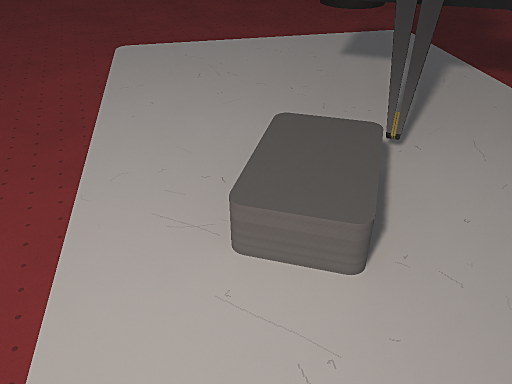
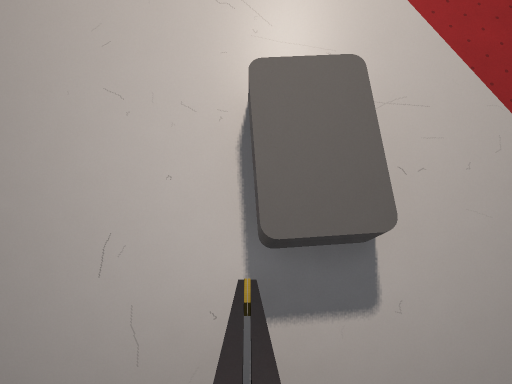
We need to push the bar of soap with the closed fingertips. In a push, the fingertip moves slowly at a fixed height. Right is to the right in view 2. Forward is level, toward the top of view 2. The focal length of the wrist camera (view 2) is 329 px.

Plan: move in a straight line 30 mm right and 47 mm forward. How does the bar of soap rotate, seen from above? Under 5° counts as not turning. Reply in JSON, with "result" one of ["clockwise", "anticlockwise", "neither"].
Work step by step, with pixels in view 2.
The push goes from (247, 284) to (311, 183).
In view 2, it goes mostly up.
The center of mass is at (312, 149).
The push's line passes right of the center of mass.
Pushing up, right of the center of mass, turns it counterclockwise.
Answer: {"result": "anticlockwise"}

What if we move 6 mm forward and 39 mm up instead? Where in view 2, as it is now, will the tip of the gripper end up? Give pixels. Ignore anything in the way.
(247, 259)
